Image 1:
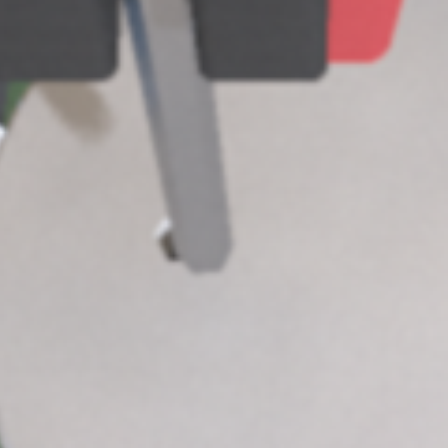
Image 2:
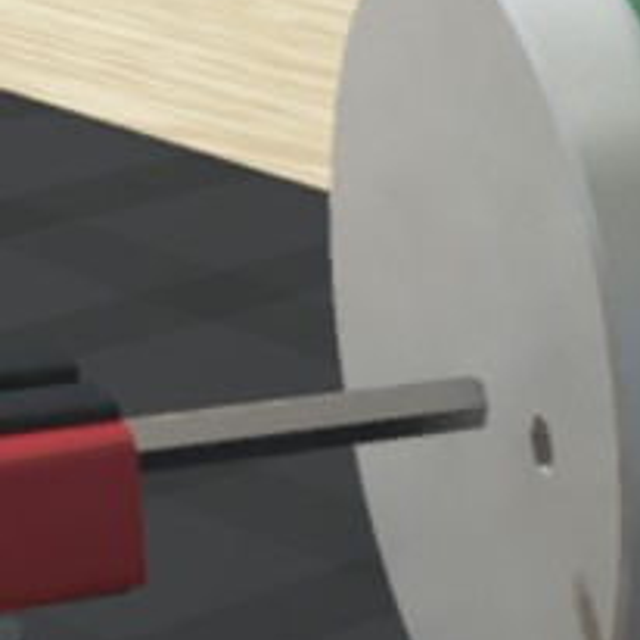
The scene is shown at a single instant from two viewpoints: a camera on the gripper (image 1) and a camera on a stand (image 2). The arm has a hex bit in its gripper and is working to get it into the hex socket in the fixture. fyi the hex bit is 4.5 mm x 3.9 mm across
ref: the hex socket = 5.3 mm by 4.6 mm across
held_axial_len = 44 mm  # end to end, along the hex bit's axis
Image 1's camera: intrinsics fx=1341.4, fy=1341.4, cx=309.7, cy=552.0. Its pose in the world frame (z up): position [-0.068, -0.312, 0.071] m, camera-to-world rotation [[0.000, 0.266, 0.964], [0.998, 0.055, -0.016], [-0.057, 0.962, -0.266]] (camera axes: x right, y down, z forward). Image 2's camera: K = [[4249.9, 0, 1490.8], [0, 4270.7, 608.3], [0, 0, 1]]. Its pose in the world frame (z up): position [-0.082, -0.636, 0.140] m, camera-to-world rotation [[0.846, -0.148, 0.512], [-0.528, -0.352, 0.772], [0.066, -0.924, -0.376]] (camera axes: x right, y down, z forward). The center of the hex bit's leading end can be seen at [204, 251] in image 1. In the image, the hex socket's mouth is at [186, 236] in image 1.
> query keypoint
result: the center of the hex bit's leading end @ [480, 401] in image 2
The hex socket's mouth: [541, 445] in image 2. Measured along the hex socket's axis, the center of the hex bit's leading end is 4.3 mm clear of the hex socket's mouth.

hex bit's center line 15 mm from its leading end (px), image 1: [186, 144]
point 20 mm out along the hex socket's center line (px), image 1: [159, 90]
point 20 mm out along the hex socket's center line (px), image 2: [297, 477]
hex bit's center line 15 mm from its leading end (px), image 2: [295, 425]
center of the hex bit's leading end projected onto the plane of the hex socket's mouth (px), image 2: [531, 394]
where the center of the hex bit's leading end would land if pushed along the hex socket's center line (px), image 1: [208, 277]
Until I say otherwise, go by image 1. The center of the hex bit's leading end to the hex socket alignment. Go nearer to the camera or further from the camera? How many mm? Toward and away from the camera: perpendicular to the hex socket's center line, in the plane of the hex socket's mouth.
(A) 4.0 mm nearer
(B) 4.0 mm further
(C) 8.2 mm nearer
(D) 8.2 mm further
B
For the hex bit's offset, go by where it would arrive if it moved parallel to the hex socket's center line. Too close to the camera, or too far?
Too close.
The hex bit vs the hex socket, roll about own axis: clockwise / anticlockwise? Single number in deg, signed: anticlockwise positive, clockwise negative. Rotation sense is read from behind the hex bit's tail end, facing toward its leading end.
+10
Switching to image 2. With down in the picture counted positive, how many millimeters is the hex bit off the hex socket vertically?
-4.1 mm
